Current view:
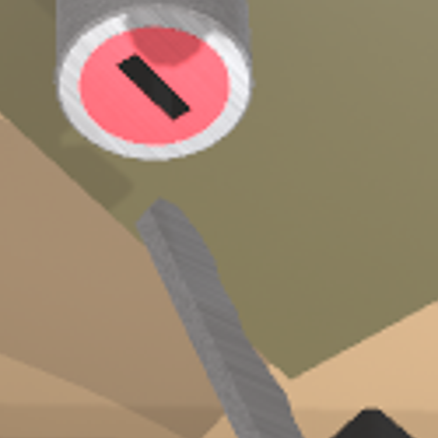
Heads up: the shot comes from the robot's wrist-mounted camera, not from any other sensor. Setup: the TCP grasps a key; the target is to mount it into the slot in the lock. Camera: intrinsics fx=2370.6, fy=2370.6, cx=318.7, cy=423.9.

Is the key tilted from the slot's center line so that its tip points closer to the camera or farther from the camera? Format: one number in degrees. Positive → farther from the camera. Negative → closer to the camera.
-4.2
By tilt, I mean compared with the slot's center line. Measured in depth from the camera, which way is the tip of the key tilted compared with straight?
Toward the camera
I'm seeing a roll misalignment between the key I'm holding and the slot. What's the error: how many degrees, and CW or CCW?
7.4° CCW
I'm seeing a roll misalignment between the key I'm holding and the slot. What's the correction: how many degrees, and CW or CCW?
7.4° CW
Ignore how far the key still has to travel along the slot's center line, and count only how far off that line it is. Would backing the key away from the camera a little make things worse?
Yes
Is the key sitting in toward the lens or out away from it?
out
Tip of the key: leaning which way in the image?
Left
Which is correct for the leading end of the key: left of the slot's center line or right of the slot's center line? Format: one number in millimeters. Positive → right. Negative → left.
0.3
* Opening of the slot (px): [154, 87]
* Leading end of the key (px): [161, 208]
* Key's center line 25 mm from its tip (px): [261, 412]
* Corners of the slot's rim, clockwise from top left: [115, 64], [136, 51], [193, 108], [172, 121]
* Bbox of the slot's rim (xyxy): [115, 51, 193, 121]
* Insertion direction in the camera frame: [-0.07, -0.73, 0.68]
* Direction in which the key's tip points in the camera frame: [-0.37, -0.73, 0.57]
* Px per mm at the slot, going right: 10.7
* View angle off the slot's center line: 39.0 degrees
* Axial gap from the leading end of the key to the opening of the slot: 15.0 mm
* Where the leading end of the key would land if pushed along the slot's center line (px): [158, 101]
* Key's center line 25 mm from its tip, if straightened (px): [168, 412]
